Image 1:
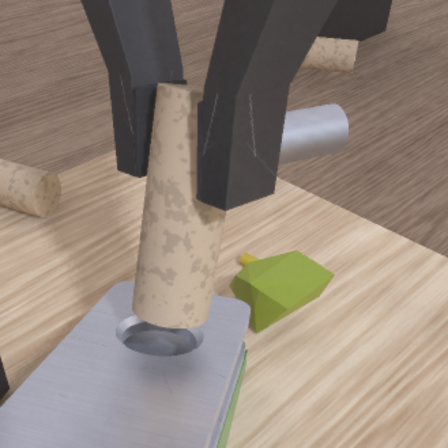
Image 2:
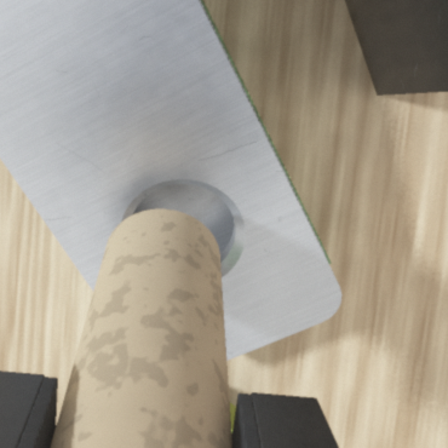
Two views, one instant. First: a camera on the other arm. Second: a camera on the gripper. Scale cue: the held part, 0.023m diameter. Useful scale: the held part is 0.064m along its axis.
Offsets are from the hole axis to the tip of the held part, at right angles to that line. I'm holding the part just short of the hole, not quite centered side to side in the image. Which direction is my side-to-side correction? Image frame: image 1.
Leftward.
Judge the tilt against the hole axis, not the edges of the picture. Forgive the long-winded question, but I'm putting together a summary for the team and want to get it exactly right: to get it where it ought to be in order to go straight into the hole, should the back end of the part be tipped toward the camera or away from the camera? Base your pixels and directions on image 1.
Toward
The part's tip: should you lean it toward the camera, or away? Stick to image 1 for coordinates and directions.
away
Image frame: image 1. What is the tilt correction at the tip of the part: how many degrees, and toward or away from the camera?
2° away from the camera
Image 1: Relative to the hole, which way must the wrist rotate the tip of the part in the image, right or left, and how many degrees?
Right, 3 degrees
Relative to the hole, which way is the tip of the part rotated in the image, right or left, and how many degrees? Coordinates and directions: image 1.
Left, 3 degrees
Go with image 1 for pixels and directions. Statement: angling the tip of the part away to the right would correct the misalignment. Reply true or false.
true
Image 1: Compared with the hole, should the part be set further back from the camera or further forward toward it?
Further back
